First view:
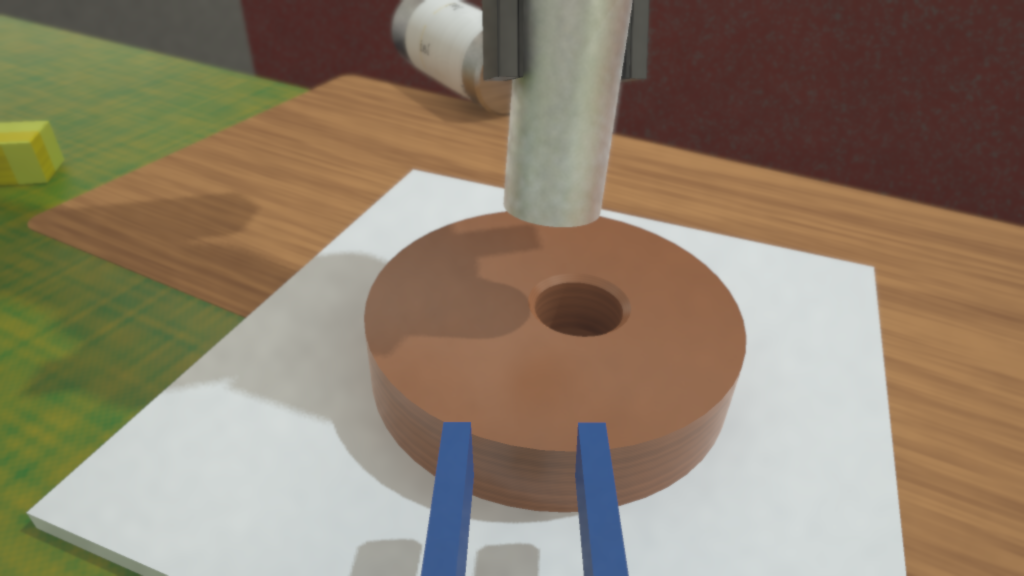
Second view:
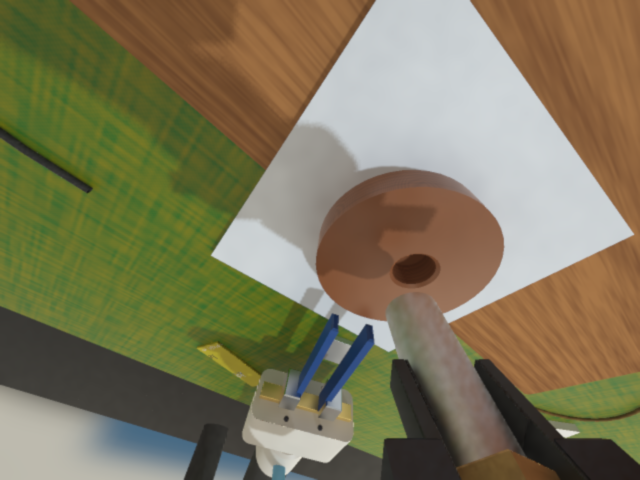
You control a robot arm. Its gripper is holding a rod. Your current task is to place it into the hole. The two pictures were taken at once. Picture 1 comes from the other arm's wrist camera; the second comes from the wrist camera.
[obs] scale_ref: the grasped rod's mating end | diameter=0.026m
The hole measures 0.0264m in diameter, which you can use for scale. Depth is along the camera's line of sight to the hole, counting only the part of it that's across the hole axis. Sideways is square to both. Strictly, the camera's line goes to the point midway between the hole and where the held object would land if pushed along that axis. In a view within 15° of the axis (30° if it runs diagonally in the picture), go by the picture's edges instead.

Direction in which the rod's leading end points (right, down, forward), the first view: [-0.08, 0.87, 0.48]
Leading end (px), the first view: [551, 207]
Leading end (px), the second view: [410, 311]
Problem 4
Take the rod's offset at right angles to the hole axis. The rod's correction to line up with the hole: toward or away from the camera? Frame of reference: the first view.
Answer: Away
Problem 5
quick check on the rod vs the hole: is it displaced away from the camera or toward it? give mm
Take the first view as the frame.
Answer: toward the camera, 1.4 mm
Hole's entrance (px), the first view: [579, 303]
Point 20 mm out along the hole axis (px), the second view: [423, 297]
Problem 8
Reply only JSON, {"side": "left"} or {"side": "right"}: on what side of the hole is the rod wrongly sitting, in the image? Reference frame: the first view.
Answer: {"side": "left"}
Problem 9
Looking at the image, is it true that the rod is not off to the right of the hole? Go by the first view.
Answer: Yes
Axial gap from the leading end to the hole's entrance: 32.3 mm
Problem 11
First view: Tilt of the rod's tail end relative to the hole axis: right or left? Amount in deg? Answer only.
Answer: Right, 2°
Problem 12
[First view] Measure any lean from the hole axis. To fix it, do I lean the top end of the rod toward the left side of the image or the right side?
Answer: Left side
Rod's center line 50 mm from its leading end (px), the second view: [460, 425]
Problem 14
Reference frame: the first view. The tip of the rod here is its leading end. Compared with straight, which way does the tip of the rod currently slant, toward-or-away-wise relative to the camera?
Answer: Toward the camera
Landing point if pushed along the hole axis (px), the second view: [399, 267]
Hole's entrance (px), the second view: [414, 272]
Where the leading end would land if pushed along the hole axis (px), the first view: [544, 302]
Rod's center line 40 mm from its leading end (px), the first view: [569, 50]
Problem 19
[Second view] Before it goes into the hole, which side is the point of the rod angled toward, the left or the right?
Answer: It's angled toward the left.
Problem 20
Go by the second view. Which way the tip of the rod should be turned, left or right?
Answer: It should be turned to the right.
